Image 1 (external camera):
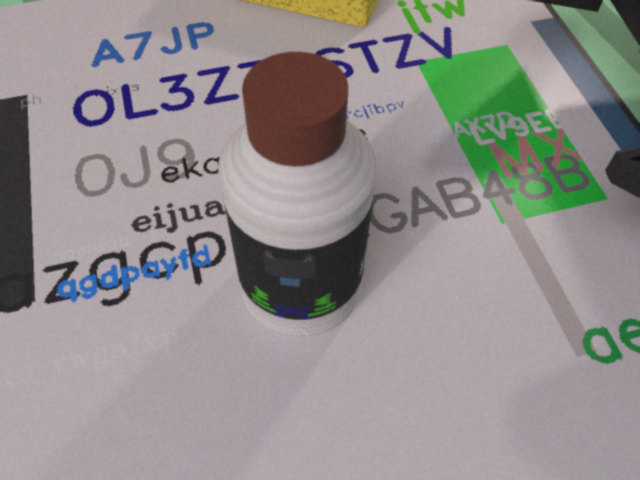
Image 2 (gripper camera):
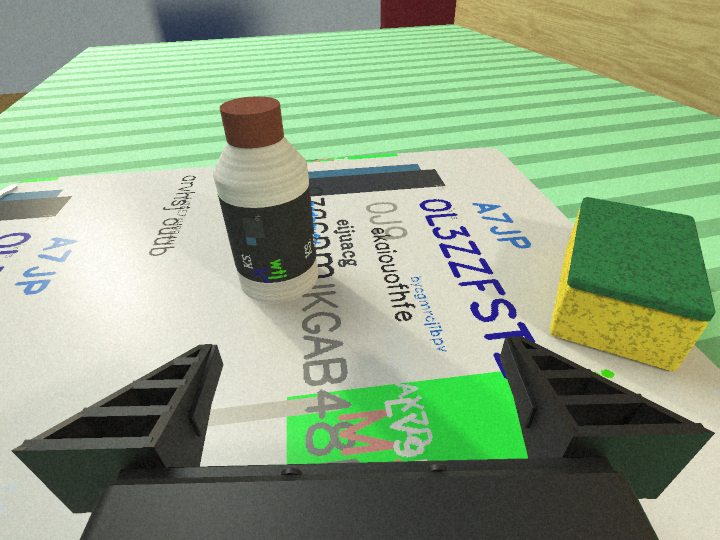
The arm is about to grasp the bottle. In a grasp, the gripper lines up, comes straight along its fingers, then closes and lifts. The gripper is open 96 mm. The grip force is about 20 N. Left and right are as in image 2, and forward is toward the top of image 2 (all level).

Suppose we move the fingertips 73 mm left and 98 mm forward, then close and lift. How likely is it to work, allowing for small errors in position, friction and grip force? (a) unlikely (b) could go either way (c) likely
b

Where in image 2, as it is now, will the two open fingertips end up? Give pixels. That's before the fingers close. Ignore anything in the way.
(131, 212) and (314, 207)

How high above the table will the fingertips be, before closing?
54 mm

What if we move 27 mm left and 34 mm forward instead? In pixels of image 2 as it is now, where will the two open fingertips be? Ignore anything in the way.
(175, 290) and (411, 284)

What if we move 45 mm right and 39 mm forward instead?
(354, 280) and (587, 274)

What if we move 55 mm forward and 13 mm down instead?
(257, 281) and (465, 276)

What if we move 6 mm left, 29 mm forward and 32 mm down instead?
(239, 352) and (456, 346)
